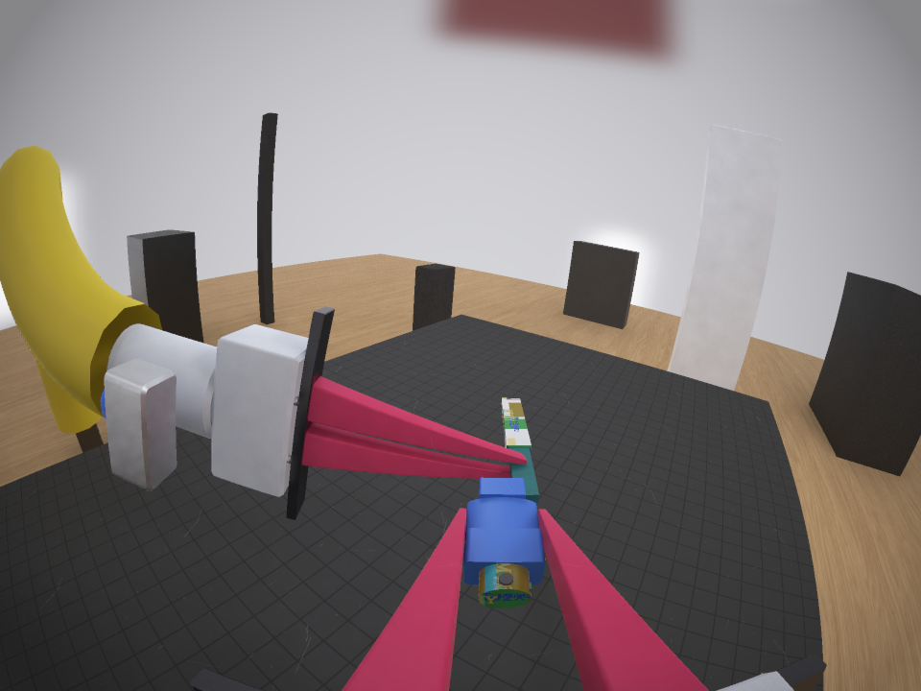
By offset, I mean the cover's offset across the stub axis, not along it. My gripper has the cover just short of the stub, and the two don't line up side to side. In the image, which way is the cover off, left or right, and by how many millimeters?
Left, 11.8 mm

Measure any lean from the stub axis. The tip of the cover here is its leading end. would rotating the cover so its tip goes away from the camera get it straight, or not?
yes

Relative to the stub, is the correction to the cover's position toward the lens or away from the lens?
Away from the lens
